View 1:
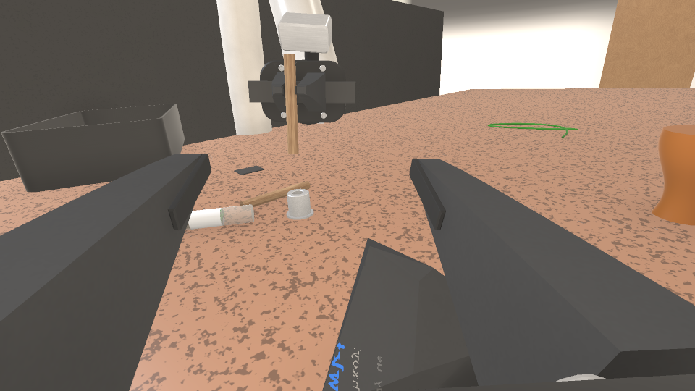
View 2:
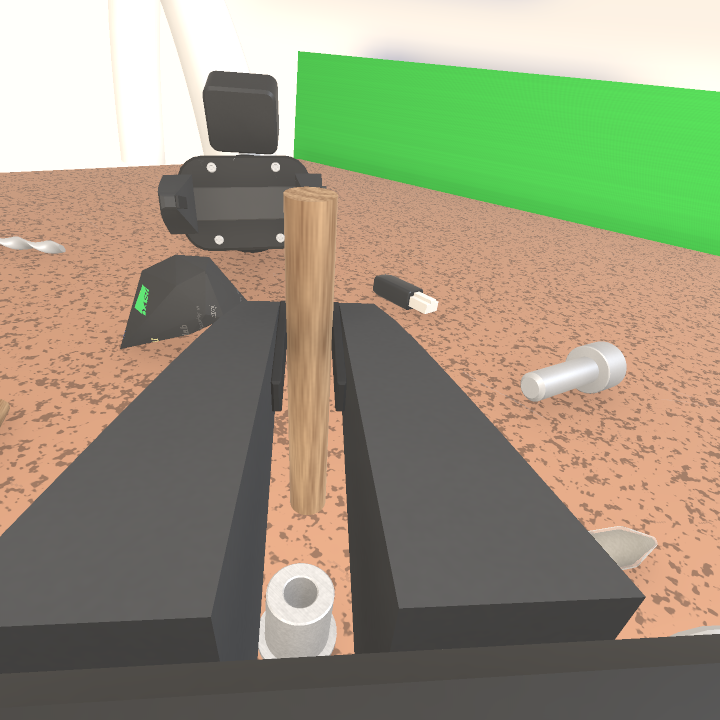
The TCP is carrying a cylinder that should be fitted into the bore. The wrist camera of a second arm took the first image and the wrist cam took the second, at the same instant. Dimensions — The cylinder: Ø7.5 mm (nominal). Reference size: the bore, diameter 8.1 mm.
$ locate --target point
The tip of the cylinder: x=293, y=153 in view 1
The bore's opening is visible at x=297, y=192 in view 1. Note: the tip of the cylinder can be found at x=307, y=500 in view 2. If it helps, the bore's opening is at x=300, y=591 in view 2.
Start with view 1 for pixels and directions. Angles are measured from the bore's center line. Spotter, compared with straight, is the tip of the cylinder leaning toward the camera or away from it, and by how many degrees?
Toward the camera, 3.8°

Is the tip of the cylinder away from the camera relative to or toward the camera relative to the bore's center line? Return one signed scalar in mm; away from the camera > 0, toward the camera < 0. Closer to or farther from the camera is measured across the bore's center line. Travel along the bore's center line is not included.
-1

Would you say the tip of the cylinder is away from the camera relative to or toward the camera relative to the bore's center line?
Toward

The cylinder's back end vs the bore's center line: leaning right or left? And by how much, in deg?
Right, 4.0 degrees

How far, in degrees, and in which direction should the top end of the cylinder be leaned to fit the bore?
4.0° to the left
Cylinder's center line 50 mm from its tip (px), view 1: x=290, y=77
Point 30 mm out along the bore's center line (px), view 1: x=293, y=152
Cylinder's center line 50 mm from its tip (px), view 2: x=309, y=285
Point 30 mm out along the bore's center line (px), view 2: x=308, y=501
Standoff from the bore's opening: 30 mm
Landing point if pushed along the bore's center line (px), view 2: x=300, y=588
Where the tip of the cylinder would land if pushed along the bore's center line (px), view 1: x=297, y=192

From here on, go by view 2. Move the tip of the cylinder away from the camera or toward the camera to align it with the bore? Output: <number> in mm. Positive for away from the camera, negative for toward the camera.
-1

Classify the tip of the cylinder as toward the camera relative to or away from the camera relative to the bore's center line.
Away
